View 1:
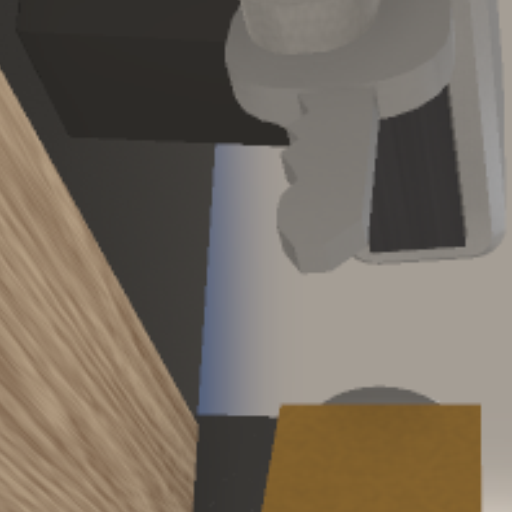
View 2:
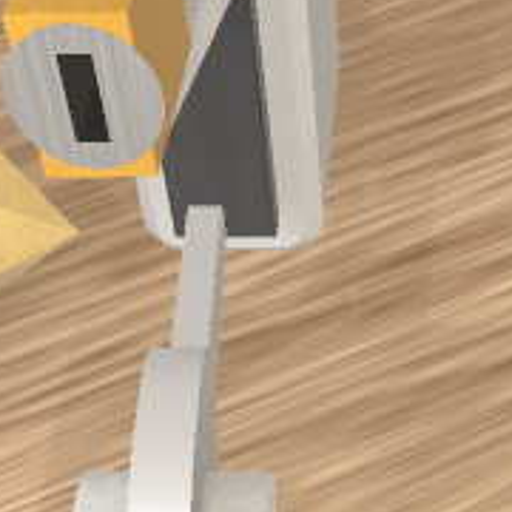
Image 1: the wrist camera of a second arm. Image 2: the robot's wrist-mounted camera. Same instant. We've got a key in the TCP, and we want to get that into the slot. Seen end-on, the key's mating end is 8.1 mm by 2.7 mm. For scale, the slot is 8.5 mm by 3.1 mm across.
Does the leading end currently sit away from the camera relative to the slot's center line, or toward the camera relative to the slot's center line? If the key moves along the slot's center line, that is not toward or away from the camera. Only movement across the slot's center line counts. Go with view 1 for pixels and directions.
Toward
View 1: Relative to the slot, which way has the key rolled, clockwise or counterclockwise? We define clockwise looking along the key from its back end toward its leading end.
Clockwise
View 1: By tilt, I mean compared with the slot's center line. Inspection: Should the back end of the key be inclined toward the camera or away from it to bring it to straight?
The back end should be inclined 3° away from the camera.
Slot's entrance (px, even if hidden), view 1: (385,452)
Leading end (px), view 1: (312,259)
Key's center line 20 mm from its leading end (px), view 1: (331,118)
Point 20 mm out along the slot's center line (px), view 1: (397,303)
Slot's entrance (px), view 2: (84,99)
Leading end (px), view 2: (209,224)
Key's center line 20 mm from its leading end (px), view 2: (192,389)
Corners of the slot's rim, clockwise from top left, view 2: (55,54), (91,53), (110,142), (76,142)
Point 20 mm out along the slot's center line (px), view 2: (35,242)
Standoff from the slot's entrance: 1.03 cm
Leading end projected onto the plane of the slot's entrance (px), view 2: (223,154)
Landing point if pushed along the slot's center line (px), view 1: (298,340)
